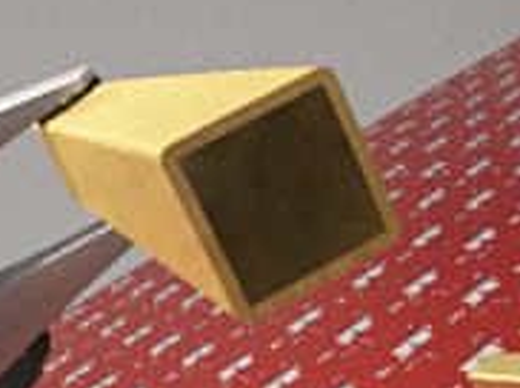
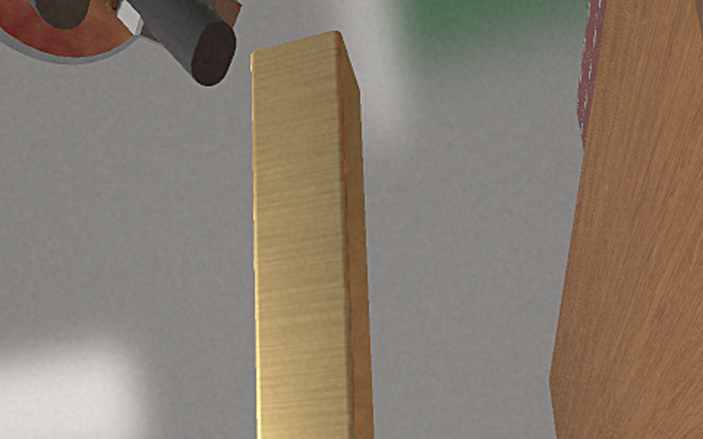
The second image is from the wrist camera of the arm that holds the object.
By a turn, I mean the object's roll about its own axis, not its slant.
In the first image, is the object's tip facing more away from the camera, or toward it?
toward
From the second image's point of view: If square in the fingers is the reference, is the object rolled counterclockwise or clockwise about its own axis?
counterclockwise
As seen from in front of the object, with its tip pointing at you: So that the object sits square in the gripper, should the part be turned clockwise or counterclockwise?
counterclockwise
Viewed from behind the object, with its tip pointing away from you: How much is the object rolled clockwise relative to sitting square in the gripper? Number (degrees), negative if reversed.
-14.2
